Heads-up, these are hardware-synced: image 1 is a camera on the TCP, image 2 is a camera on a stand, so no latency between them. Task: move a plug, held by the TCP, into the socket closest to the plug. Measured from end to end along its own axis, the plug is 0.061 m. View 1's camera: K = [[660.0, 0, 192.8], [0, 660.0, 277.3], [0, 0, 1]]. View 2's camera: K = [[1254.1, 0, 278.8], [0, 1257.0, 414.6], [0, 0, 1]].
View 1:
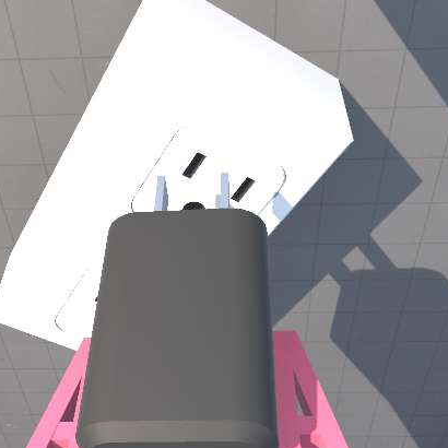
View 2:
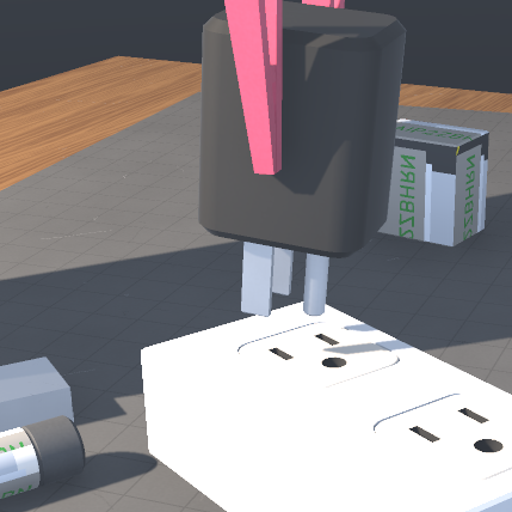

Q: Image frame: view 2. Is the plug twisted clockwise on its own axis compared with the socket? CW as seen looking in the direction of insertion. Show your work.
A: Across its leading end, its midline runs from (253, 300) to (323, 314)
Matched to the socket, that would run from (266, 294) to (310, 321)
So it's rolled about 35° anticlockwise
So: no

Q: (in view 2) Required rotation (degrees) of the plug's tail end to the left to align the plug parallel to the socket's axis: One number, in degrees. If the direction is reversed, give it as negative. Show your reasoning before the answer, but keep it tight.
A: Leading end at (288, 307)
50 mm back along its center line: (302, 76)
If it were straight, that would be at (282, 74)
The difference has a component of 20.5 px to the right
At about 5.03 px/mm, that's 20.5 / 5.03 = 4.1 mm
Its tail end leans asin(4.1 / 50) = 5° that way, so its leading end points to the left
So: 5

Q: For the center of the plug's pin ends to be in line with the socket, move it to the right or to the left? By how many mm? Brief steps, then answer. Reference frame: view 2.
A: Leading end at (288, 307), socket at (317, 353)
Gap along the axis ≈ 10.9 mm
Pushed straight in, it lands at (289, 353)
Its miss has a component of 28.5 px to the left
Scale that way ≈ 4.52 px/mm
Offset = 28.5 / 4.52 = 6.3 mm
So: 6.3 mm right

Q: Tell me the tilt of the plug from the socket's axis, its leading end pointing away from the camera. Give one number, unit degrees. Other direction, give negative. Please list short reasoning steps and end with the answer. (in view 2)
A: If it were straight, the plug would be seen about 68° from end-on
It's seen about 66° from end-on
Its tail end leans 68 - 66 = 2° nearer to the camera, so its leading end points further from the camera
So: 2
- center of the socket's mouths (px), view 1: (207, 193)
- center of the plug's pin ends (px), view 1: (196, 202)
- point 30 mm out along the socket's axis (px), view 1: (204, 288)
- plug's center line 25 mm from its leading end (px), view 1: (192, 297)
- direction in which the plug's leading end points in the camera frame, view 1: [0.03, -0.77, 0.64]
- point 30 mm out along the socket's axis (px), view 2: (316, 223)
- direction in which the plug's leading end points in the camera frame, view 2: [-0.05, 0.87, 0.49]
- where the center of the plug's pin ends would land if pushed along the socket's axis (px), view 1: (197, 171)

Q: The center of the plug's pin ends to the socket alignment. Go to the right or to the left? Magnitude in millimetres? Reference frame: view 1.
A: 2.2 mm right

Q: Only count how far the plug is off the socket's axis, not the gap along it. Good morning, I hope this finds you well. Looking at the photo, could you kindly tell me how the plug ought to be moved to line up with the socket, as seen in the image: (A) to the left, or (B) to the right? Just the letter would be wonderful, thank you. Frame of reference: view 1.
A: B
